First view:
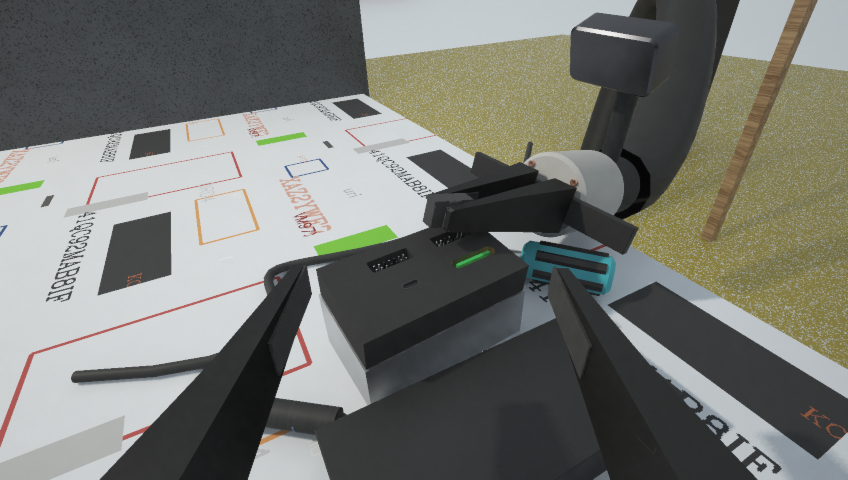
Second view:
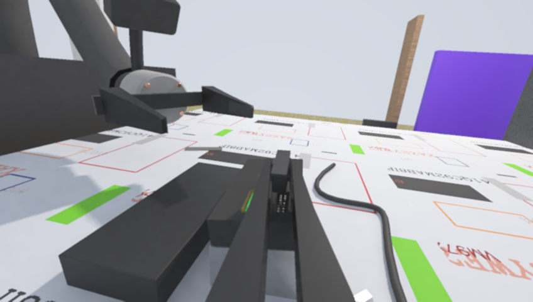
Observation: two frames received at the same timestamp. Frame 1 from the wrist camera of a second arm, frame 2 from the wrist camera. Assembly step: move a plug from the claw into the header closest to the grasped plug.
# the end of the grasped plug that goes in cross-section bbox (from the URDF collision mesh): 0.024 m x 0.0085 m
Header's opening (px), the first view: [451, 236]
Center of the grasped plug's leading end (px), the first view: [444, 223]
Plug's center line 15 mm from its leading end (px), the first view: [450, 198]
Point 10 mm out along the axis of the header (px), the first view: [452, 222]
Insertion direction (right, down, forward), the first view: [-0.03, 0.78, 0.63]
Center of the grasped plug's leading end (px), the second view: [281, 180]
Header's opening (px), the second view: [281, 201]
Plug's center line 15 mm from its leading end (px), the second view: [281, 161]
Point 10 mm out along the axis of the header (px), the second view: [281, 187]
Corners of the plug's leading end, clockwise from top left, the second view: [277, 168], [289, 169], [285, 194], [272, 192]
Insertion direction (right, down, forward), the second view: [0.04, 0.96, 0.29]
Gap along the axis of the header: 11.8 mm
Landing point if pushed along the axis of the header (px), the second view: [282, 196]
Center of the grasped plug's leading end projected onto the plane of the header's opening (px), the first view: [442, 239]
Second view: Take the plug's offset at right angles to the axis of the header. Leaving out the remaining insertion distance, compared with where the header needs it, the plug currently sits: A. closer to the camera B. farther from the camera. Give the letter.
B
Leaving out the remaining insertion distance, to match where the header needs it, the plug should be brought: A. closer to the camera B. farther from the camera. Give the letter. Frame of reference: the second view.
A
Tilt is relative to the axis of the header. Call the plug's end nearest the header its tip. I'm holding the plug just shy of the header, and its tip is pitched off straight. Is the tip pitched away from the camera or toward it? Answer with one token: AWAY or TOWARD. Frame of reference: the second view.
AWAY
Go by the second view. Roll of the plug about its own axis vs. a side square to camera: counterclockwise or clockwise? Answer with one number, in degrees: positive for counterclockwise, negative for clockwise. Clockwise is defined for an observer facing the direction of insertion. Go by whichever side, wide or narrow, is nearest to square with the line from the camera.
-7
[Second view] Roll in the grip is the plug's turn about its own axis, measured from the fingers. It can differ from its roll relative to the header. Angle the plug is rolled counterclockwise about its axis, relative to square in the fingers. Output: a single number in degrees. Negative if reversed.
-7
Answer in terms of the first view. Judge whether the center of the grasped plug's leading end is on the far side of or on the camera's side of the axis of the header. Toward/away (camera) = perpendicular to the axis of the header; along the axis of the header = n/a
Camera's side
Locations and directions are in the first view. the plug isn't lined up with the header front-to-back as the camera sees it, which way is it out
forward, toward the camera
